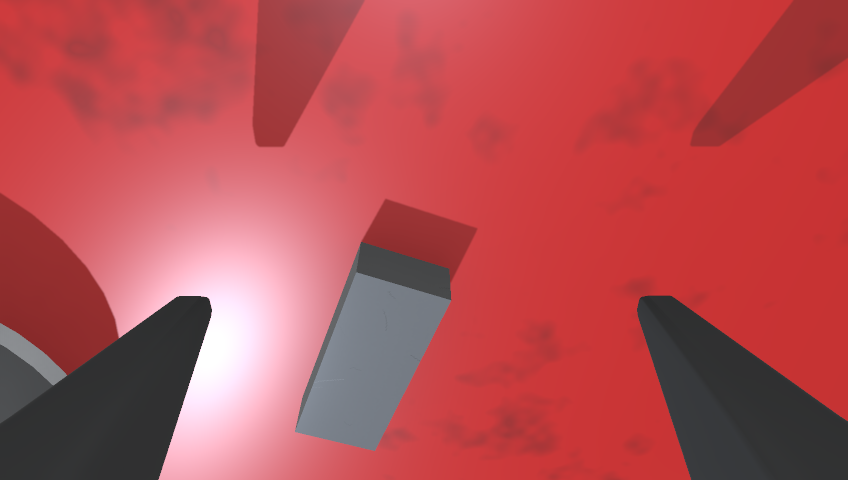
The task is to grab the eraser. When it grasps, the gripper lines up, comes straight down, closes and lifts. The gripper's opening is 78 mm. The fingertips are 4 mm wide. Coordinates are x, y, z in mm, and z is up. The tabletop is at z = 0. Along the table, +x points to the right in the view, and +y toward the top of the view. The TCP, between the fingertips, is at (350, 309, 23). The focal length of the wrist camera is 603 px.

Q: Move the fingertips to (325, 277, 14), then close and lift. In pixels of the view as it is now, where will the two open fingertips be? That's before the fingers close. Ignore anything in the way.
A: (139, 390) and (487, 389)

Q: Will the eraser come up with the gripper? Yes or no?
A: No
